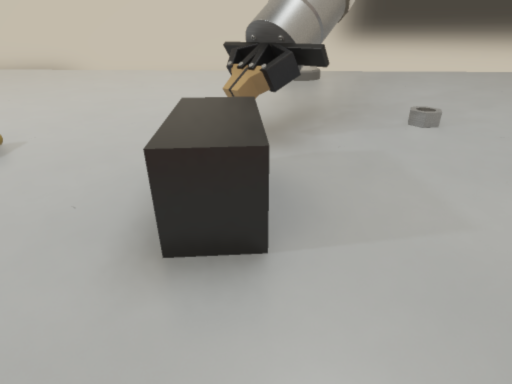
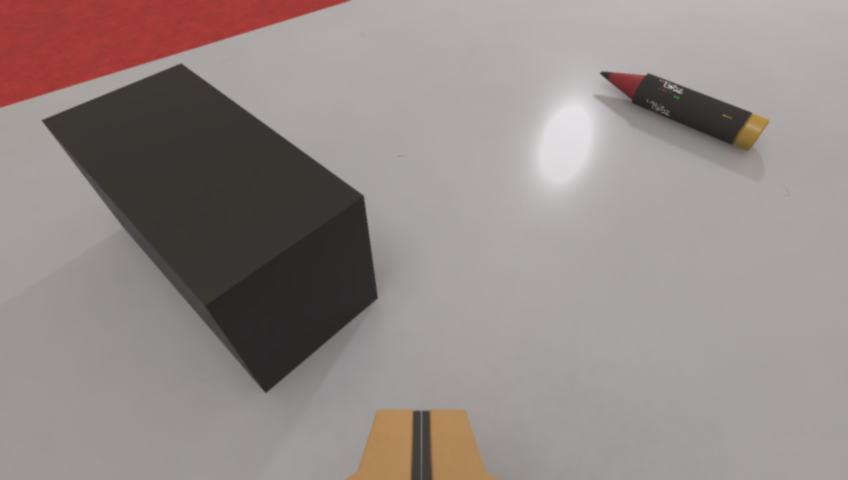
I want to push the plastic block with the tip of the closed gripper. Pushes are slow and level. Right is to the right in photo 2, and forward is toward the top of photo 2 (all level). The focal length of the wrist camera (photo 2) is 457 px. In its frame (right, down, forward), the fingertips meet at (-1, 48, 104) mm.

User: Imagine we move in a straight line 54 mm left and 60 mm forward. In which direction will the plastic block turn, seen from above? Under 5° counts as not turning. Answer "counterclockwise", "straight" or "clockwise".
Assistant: straight

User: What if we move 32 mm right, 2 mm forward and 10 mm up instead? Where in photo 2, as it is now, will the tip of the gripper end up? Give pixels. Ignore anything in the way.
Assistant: (571, 428)
